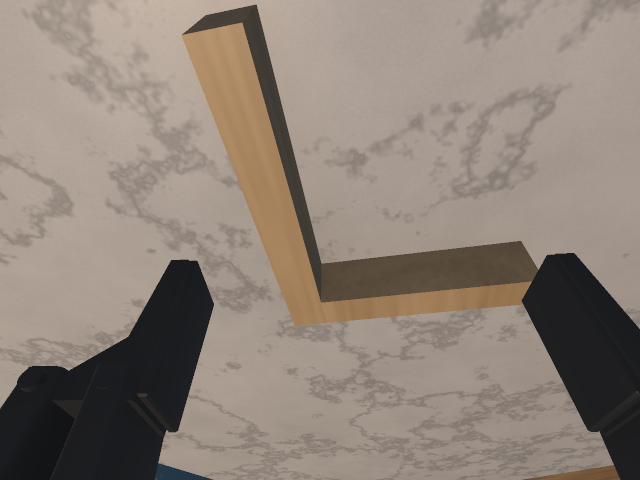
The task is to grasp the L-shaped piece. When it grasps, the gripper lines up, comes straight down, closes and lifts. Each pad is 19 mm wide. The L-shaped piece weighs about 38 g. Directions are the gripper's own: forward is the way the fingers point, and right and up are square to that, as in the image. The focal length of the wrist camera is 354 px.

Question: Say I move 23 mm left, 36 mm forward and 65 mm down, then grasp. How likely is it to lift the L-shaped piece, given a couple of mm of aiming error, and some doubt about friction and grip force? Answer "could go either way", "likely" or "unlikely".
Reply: unlikely
